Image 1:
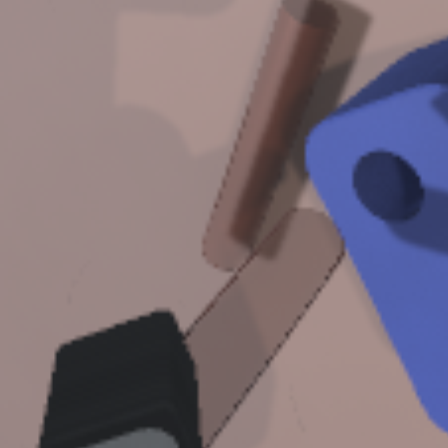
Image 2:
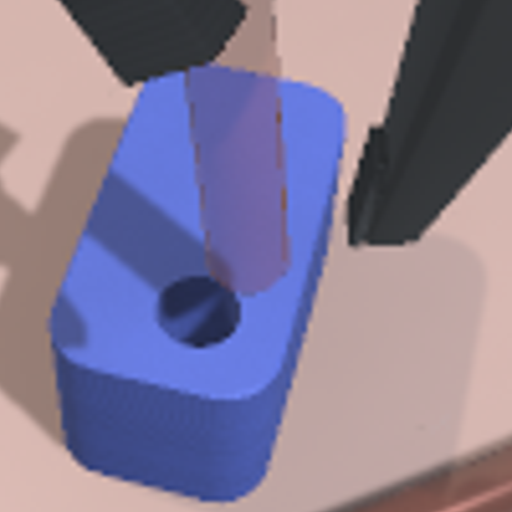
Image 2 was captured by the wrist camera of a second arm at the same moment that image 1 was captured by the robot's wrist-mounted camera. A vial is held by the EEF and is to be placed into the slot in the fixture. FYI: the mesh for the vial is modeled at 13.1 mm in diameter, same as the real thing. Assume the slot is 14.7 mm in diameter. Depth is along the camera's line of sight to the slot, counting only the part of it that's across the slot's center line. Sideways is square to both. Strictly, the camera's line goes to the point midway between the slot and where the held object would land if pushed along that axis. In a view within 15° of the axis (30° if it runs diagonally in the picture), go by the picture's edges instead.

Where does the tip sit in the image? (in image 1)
(313, 237)
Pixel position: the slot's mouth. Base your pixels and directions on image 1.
(387, 187)
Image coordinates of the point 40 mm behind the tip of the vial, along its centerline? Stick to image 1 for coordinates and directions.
(210, 370)
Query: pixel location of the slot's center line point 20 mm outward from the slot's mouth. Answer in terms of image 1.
(336, 238)
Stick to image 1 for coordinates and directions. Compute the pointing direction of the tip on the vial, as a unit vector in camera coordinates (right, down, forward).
[0.49, -0.50, 0.71]
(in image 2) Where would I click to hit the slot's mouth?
(198, 311)
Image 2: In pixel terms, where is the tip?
(248, 265)
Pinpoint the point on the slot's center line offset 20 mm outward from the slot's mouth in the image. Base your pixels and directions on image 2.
(200, 239)
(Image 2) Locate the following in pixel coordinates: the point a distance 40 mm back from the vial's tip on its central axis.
(232, 76)
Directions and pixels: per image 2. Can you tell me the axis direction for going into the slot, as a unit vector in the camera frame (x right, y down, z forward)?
[0.04, 0.56, 0.83]
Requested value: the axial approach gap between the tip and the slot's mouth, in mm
16.0 mm
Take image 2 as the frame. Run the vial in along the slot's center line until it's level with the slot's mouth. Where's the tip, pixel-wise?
(244, 321)
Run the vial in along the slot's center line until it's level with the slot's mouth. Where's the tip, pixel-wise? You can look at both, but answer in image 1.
(354, 197)
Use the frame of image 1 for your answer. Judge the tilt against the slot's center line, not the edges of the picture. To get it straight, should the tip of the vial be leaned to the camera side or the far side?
Lean it 5° to the camera side.
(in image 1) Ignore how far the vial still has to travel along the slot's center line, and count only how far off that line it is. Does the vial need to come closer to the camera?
Yes.
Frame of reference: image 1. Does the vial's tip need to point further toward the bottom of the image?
Yes
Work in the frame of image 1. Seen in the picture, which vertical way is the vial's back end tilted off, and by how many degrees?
Down, 5°
